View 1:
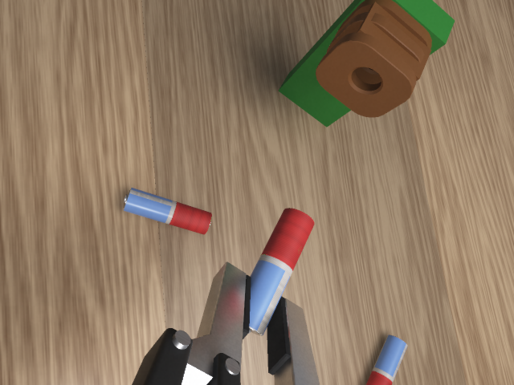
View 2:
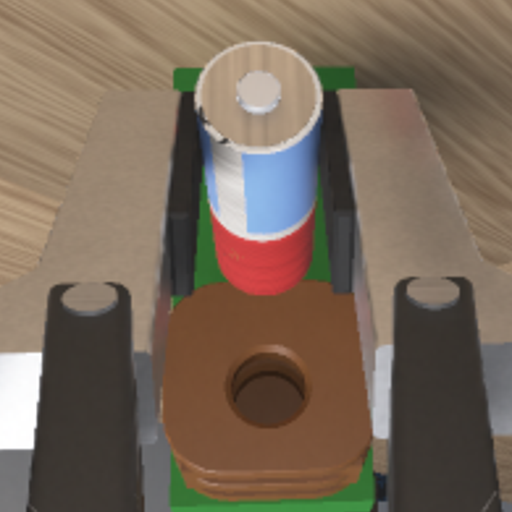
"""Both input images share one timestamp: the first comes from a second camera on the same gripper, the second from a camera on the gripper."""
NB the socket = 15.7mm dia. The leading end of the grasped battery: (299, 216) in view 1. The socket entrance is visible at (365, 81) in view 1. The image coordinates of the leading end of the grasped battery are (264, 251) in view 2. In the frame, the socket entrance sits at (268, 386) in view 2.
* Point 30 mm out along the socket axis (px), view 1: (343, 124)
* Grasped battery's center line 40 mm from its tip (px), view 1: (257, 303)
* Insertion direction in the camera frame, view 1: [0.45, -0.81, 0.39]
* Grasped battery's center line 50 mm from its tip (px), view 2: (258, 94)
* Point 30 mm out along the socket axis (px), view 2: (267, 346)
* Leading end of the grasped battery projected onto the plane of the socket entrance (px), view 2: (268, 388)
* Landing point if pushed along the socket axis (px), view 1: (366, 80)
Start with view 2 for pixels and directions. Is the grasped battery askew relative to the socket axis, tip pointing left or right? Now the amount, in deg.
0°
